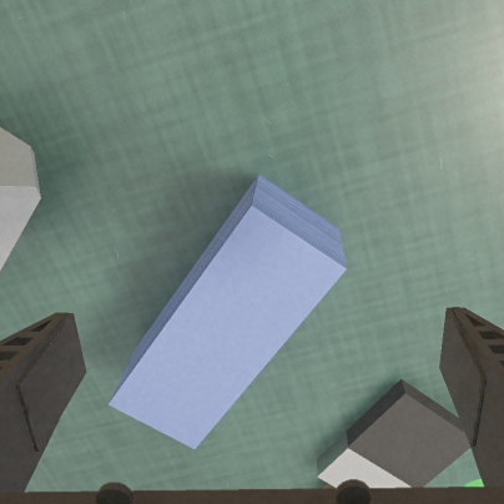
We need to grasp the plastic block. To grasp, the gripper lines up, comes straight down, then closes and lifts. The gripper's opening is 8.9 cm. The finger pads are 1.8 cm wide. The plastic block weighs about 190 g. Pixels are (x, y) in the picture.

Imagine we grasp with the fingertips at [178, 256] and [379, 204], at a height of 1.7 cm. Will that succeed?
No
